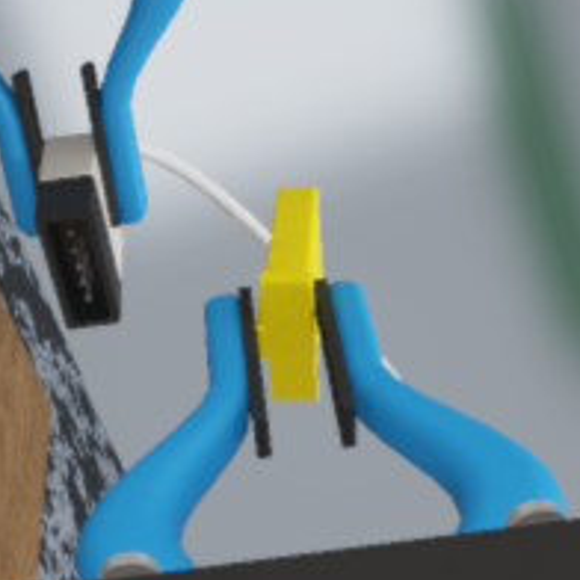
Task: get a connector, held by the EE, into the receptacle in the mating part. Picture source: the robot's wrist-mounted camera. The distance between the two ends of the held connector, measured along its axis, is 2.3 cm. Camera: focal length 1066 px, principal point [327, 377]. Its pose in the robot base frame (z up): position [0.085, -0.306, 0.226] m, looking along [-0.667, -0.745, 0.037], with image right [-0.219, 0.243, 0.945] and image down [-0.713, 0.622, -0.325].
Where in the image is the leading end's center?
[300, 240]
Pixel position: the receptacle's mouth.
[78, 272]
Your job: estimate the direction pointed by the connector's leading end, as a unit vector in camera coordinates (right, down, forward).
[0.04, -0.67, 0.74]
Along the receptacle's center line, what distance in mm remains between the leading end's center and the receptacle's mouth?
9 mm
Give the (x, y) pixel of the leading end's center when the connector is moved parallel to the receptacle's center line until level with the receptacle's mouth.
[294, 207]
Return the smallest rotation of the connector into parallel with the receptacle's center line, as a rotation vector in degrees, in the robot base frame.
[10, 0, 1]
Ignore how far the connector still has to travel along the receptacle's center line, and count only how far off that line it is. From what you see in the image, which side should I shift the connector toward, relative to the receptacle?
The left
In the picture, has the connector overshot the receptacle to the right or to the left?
It has overshot to the right.
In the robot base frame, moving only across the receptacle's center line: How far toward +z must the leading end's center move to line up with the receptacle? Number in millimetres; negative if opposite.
-33
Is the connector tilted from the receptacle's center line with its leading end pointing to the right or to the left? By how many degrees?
10 deg right
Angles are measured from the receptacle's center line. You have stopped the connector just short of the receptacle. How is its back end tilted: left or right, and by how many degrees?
Left, 10°
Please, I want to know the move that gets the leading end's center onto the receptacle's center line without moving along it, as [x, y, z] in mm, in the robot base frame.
[-1.2, -3.9, -33.5]
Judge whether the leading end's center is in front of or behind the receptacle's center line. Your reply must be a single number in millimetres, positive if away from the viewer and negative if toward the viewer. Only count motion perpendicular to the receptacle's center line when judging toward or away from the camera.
-10
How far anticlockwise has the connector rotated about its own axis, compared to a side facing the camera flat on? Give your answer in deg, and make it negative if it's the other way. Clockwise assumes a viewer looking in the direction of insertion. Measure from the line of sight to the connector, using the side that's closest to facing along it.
8
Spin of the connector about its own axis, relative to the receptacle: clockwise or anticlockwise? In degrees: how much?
2 deg clockwise
